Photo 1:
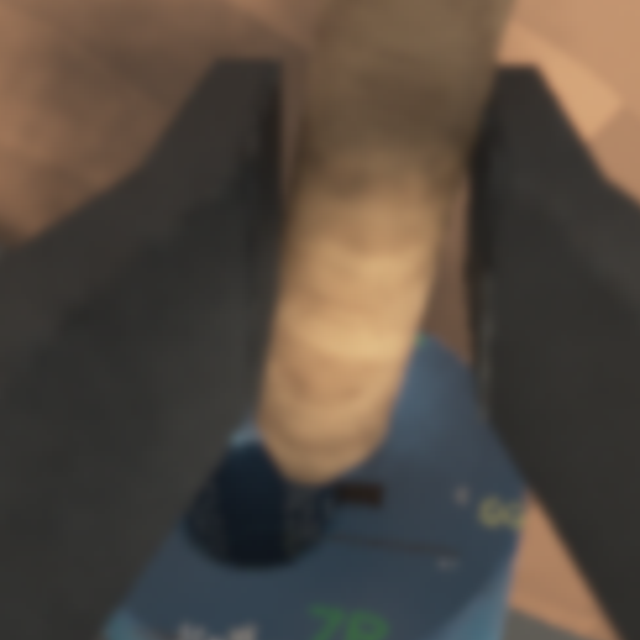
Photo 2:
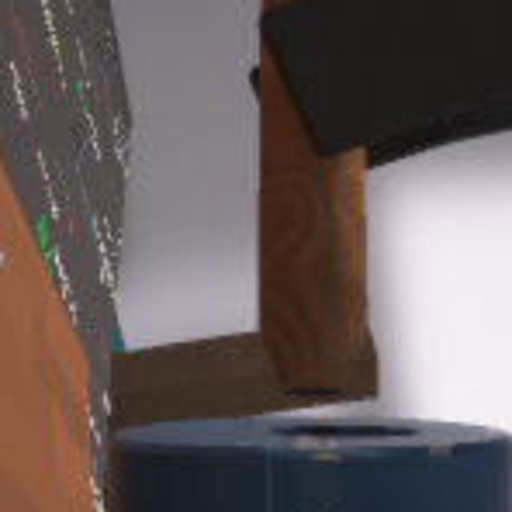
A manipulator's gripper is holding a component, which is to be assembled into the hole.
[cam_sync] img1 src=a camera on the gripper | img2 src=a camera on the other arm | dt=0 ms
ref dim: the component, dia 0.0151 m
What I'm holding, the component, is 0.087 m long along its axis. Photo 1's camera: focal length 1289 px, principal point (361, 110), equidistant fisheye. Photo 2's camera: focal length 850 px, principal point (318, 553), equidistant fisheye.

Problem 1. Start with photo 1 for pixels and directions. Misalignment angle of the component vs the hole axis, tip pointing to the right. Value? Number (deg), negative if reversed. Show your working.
Tip at (309, 453)
50 mm back along its center line: (384, 140)
If it were straight, that would be at (295, 129)
The difference has a component of 87.8 px to the right
At about 11.5 px/mm, that's 87.8 / 11.5 = 7.6 mm
Its back end leans asin(7.6 / 50) = 9° that way, so its tip points to the left
So: -9

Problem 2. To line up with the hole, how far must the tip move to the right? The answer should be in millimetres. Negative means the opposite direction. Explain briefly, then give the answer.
Tip at (309, 453), hole at (257, 495)
Gap along the axis ≈ 4.8 mm
Pushed straight in, it lands at (311, 476)
Its miss has a component of 55.2 px to the right
Scale that way ≈ 8.52 px/mm
Offset = 55.2 / 8.52 = 6.5 mm
So: -6.5

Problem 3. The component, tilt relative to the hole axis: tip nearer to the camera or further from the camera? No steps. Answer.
further
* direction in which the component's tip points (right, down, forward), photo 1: [-0.16, 0.74, 0.66]
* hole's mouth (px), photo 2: (342, 430)
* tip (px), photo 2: (313, 392)
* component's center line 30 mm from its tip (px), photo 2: (311, 185)
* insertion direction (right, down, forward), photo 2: [0.00, 0.98, 0.22]
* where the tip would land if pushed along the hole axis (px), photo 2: (313, 427)

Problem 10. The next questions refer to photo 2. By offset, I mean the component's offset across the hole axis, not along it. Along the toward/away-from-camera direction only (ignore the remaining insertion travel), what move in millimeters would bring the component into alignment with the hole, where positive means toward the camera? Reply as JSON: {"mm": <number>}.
{"mm": 5.7}
